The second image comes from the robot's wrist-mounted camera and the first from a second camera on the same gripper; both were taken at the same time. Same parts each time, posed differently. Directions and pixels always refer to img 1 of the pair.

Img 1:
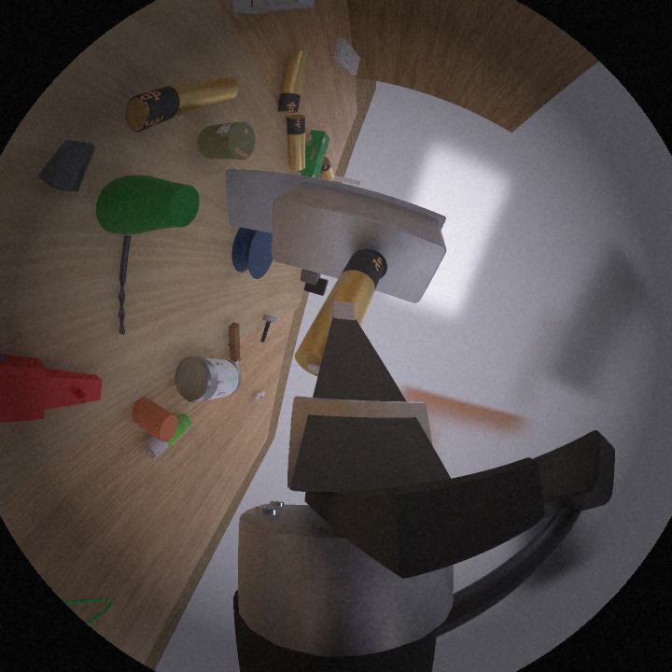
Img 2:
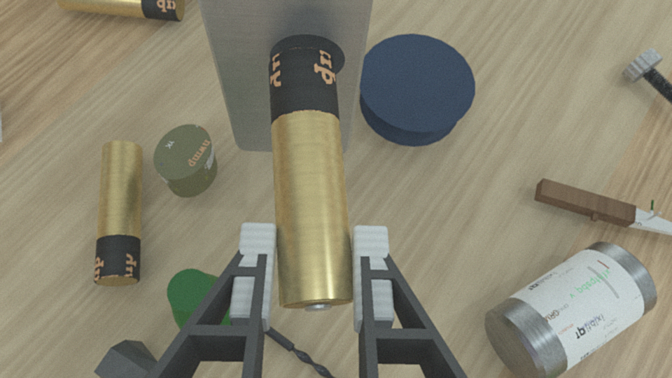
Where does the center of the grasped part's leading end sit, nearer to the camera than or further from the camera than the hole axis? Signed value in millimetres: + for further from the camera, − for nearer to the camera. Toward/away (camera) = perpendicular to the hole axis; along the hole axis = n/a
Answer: -1.6
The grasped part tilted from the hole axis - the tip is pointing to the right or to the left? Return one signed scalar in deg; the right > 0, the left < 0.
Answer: 6
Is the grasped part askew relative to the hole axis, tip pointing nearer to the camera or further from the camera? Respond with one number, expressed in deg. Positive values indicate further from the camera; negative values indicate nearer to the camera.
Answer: -6
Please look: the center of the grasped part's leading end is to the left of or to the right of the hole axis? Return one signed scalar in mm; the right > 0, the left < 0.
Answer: -0.9
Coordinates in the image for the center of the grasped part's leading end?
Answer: (366, 264)

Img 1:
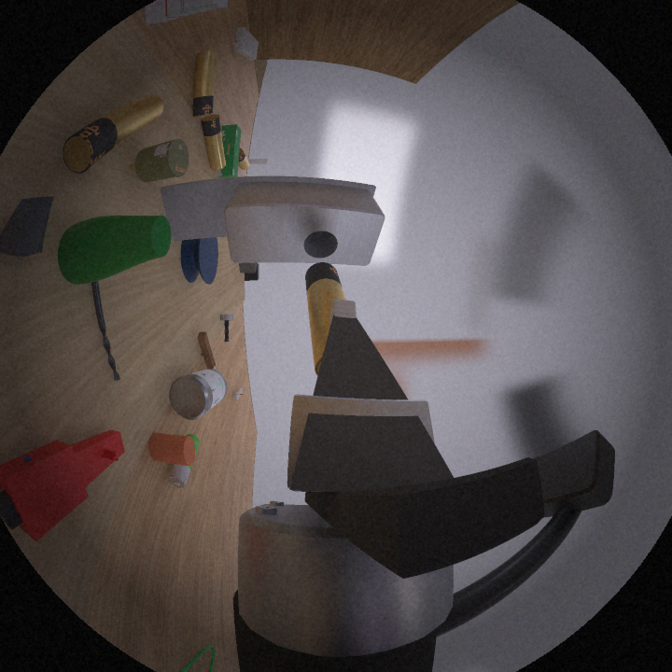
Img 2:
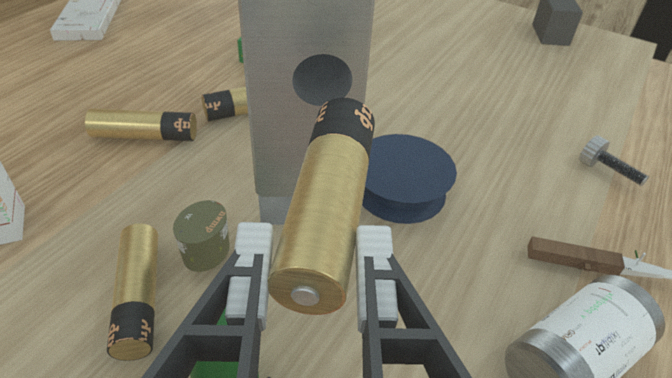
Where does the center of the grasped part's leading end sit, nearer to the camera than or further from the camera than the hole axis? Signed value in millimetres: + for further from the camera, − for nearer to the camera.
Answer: 6.0
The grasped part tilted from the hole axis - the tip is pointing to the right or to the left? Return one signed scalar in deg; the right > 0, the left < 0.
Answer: -2
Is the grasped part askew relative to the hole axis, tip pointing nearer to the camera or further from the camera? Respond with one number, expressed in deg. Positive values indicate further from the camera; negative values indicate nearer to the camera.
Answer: 12
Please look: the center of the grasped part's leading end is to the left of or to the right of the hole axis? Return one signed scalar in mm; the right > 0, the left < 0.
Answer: -1.9
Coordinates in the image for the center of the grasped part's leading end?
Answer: (321, 276)

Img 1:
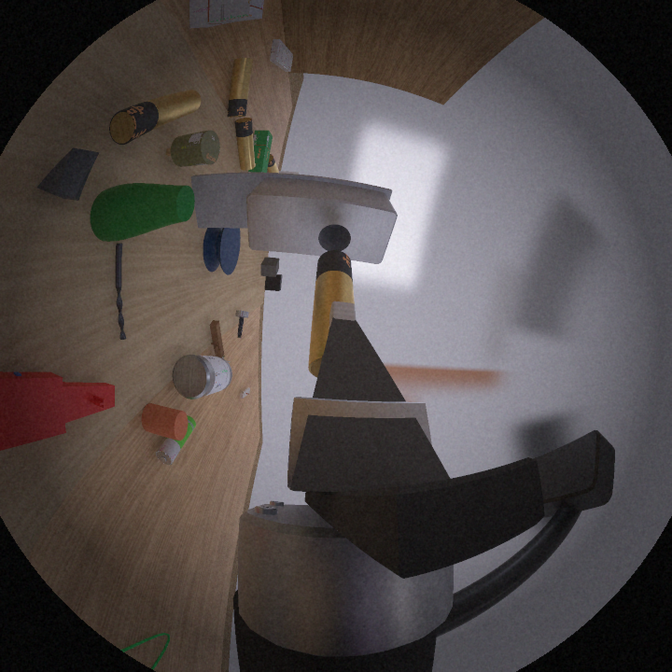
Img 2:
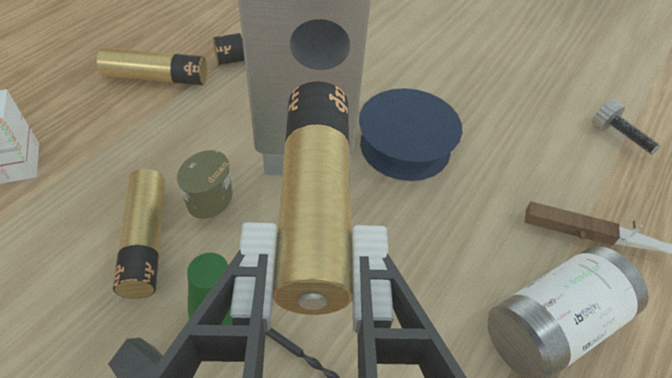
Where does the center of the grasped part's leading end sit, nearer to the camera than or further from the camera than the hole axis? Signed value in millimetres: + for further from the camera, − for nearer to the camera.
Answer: 0.0
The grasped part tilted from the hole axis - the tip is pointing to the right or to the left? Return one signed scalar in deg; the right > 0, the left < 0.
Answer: 0
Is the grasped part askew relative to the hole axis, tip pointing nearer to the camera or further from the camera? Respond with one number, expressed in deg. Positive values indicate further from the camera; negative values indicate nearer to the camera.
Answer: 0
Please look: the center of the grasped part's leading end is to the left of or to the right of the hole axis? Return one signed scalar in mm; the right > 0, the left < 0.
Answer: 0.0
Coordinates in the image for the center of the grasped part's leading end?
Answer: (334, 263)

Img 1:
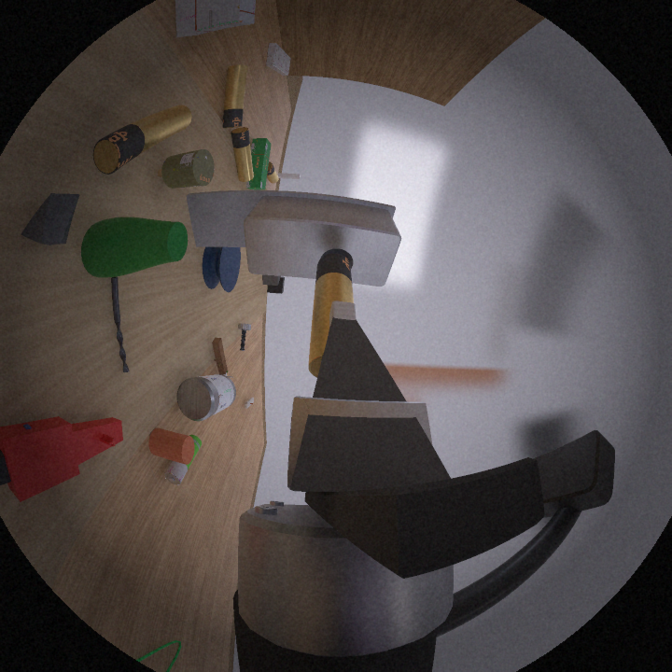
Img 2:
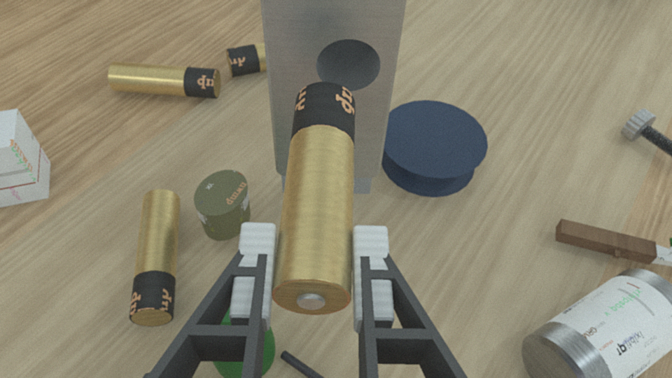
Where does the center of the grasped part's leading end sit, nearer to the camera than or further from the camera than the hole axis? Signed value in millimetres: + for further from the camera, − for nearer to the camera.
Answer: -7.4
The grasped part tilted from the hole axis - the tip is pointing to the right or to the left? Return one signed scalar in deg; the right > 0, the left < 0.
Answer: 0
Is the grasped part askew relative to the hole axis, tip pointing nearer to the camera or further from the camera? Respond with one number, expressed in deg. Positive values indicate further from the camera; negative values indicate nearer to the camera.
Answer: 2
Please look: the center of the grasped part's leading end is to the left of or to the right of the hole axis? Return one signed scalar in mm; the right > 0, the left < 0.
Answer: -1.5
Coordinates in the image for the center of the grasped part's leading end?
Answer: (333, 267)

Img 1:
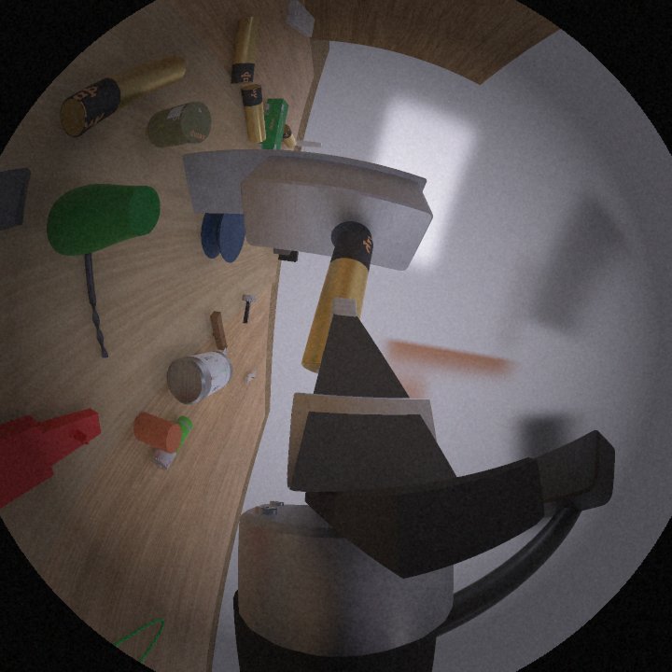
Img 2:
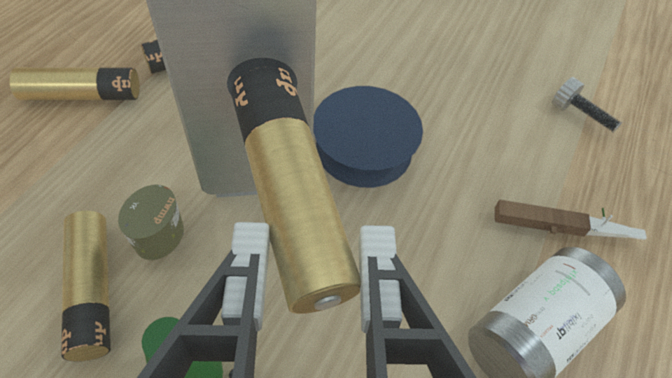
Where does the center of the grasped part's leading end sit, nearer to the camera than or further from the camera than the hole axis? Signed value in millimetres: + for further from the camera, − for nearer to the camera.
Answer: 0.2
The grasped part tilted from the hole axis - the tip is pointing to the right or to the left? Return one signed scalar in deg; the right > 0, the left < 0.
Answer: 7
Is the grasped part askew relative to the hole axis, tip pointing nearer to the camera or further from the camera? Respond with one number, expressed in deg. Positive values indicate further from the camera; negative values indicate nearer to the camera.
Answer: -9
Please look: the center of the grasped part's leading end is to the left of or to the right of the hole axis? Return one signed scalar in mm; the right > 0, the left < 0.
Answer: 2.2
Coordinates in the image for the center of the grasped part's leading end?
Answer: (355, 243)

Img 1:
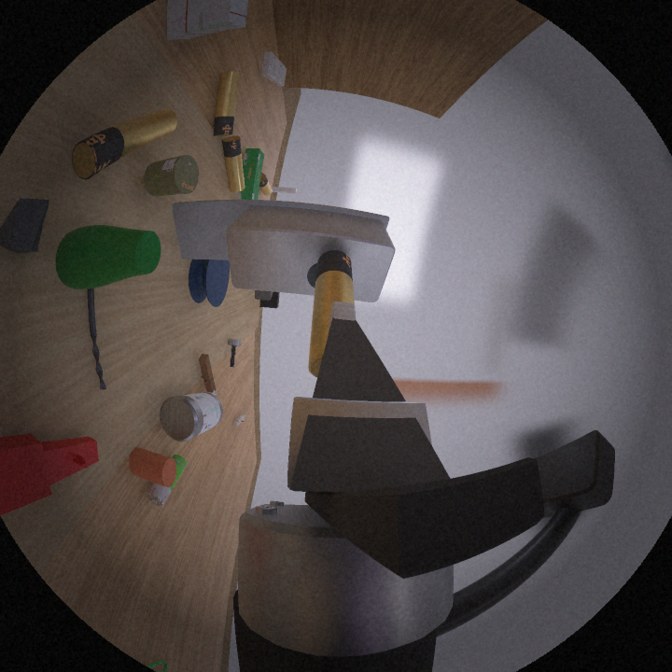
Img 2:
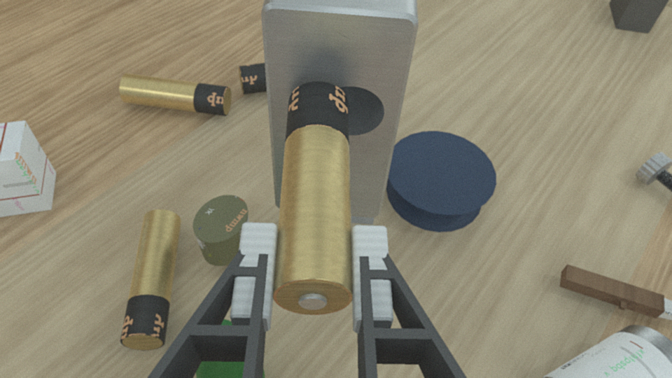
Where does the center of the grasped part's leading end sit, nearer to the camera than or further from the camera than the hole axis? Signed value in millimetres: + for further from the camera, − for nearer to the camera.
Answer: -9.7
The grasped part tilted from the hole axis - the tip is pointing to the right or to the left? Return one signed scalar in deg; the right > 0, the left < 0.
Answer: 1
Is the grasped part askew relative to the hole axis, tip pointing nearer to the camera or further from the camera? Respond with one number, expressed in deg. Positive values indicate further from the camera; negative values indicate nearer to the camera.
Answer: -4
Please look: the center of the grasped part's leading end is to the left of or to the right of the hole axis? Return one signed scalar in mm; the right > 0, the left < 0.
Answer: 5.0
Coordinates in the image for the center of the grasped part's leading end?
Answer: (334, 263)
